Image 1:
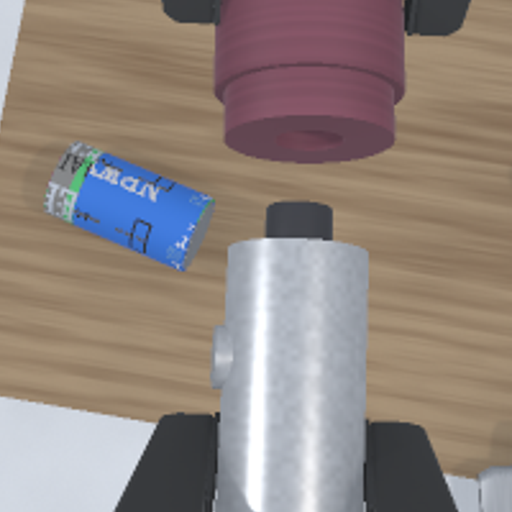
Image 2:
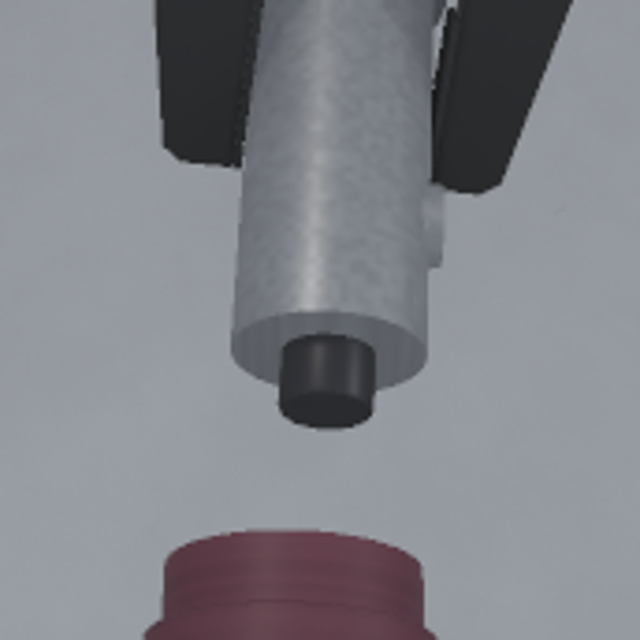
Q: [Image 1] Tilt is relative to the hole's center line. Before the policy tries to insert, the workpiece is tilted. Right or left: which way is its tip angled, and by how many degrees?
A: Right, 2 degrees
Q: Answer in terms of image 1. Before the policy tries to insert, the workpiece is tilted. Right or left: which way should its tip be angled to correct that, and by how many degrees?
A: Left, 2 degrees
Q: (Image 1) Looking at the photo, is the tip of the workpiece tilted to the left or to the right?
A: To the right.
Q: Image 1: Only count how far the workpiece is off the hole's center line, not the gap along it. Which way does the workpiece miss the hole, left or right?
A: left
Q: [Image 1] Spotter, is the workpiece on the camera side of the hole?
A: Yes
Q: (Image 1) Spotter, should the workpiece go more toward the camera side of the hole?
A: No
